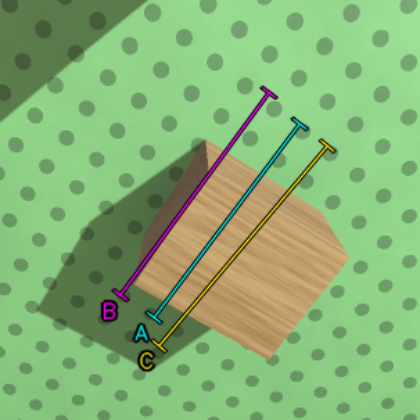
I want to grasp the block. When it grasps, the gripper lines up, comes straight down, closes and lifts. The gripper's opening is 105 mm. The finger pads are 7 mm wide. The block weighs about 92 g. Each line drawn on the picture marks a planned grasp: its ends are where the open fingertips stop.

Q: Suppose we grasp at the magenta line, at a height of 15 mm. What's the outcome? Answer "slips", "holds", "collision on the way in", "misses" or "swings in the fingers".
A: holds
